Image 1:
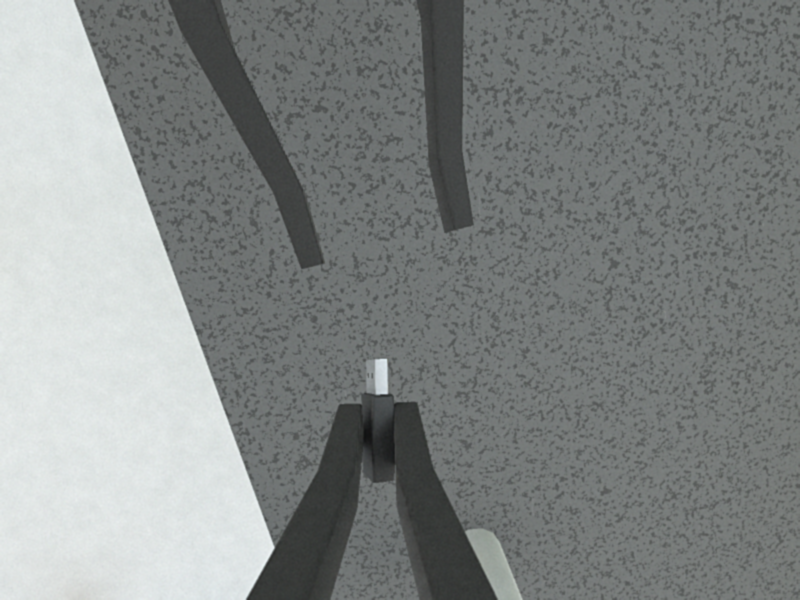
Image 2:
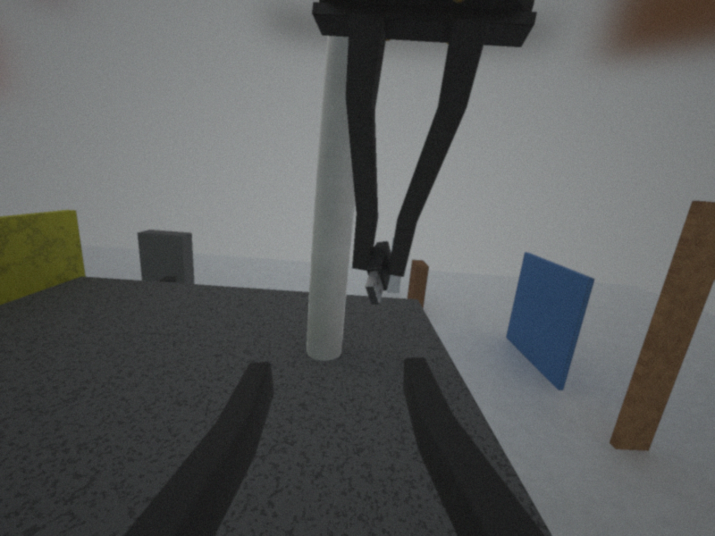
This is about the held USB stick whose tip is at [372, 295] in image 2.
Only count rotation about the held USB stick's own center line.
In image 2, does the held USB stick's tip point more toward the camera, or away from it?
Toward

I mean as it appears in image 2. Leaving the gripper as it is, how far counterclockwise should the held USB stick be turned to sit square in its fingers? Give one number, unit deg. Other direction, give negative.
-18
